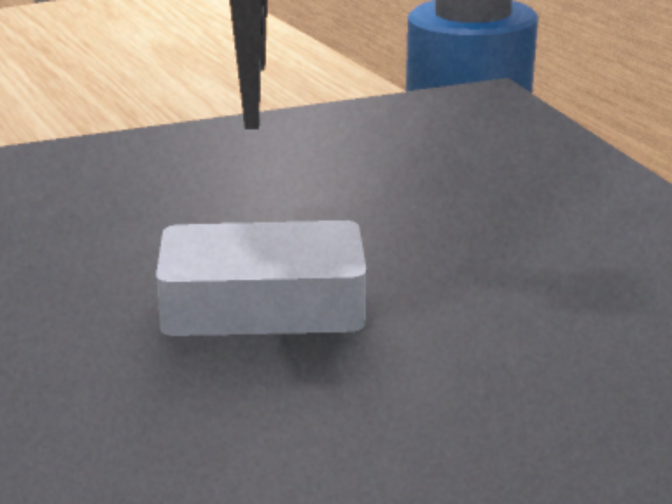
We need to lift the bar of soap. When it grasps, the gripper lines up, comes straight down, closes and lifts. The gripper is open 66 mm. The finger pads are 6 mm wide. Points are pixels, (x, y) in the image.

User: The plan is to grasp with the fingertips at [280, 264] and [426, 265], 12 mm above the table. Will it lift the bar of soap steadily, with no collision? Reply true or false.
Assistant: false
